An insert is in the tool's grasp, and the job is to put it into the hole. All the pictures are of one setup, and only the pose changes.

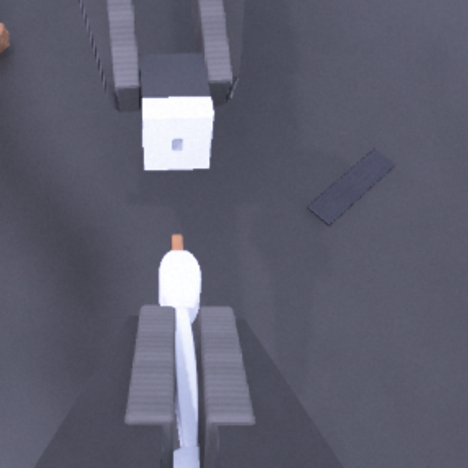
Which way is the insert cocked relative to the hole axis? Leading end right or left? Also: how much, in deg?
1.3° right
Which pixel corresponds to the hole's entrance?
(177, 144)

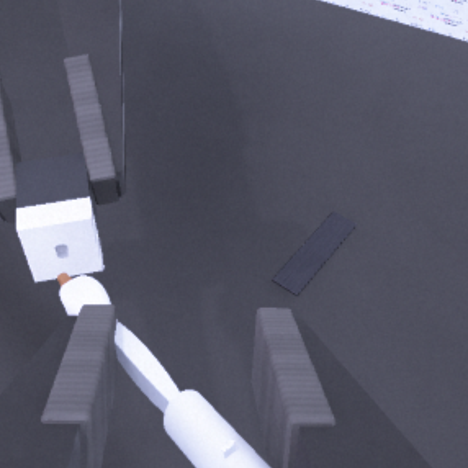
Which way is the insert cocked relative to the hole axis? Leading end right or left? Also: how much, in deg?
22.0° left
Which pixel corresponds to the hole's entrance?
(62, 251)

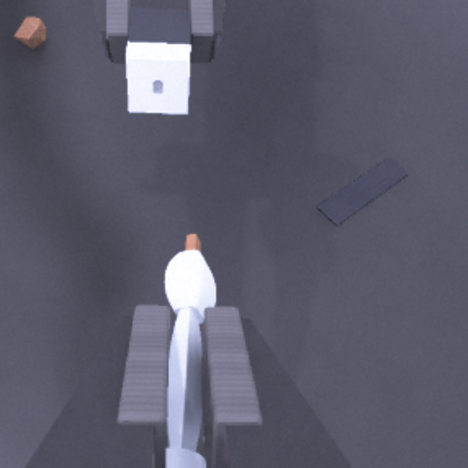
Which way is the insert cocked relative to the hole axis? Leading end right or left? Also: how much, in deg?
2.5° right
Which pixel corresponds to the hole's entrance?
(158, 87)

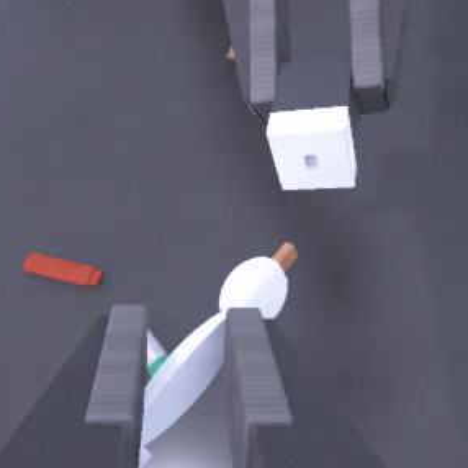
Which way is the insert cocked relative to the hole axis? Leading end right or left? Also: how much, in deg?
28.4° right
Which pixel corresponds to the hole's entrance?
(311, 162)

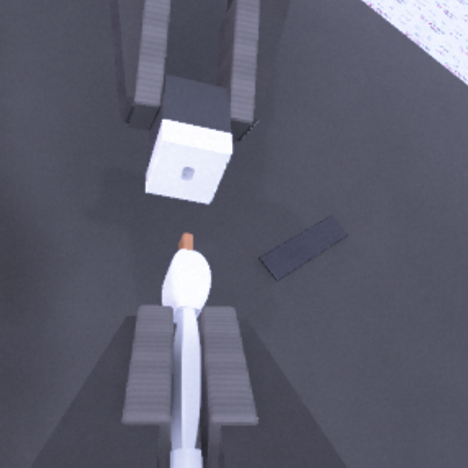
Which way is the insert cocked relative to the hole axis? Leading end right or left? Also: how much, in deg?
0.0°
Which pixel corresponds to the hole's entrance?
(187, 174)

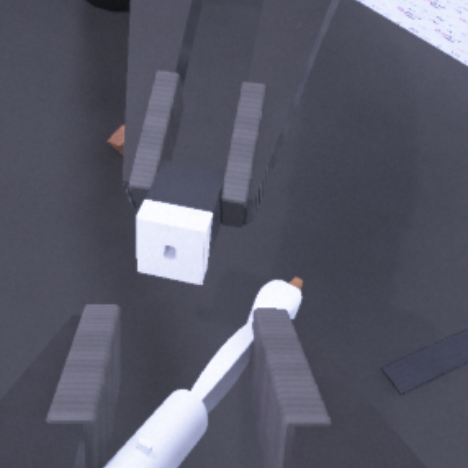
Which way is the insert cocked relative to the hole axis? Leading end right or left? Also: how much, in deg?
19.4° right
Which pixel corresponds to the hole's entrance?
(169, 252)
